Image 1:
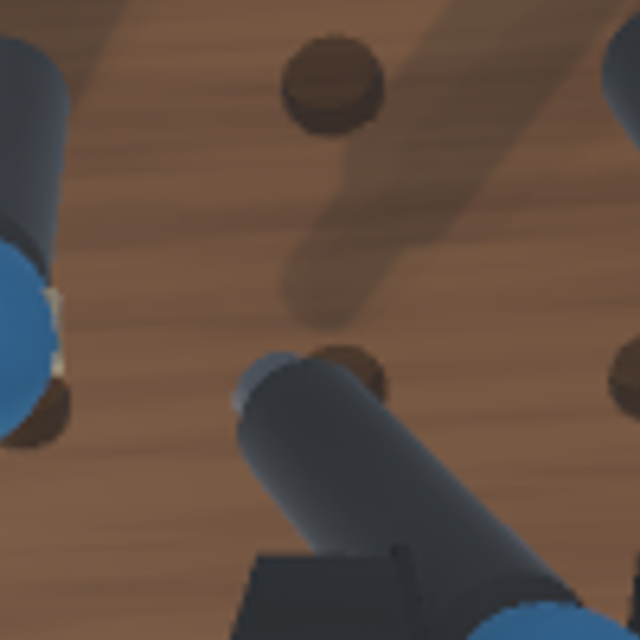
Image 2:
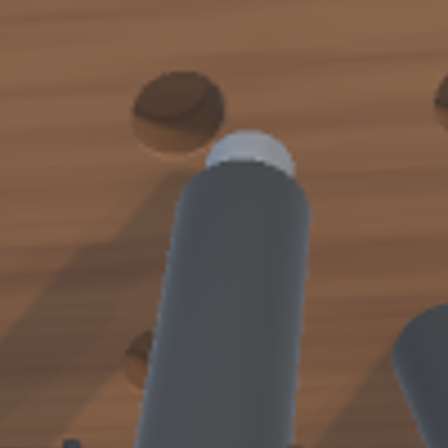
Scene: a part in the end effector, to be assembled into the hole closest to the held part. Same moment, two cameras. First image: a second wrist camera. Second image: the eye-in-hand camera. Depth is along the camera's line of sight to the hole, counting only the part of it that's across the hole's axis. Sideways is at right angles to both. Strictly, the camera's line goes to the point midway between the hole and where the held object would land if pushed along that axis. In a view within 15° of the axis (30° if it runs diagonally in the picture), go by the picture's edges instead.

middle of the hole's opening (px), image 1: (339, 391)
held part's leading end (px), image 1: (277, 394)
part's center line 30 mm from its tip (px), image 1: (433, 571)
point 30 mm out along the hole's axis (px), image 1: (380, 598)
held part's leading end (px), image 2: (249, 166)
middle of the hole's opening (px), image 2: (178, 115)
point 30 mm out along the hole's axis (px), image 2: (251, 345)
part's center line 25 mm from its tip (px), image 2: (221, 380)
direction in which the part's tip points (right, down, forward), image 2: [0.24, -0.57, 0.79]
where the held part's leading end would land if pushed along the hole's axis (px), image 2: (238, 136)
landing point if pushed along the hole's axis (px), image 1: (273, 368)
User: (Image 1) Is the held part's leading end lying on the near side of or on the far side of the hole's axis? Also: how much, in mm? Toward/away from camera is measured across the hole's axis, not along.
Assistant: near side, 2.4 mm
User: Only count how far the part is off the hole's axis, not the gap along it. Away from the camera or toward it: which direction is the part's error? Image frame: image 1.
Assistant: Toward the camera.
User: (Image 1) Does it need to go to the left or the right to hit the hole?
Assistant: right
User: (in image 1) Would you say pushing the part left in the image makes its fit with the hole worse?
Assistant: Yes
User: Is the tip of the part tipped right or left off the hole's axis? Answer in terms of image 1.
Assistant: left
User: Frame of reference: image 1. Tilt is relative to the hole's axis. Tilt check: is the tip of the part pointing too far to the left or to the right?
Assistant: left
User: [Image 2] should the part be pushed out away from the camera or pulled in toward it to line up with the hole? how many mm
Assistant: pulled in toward the camera, 3.2 mm
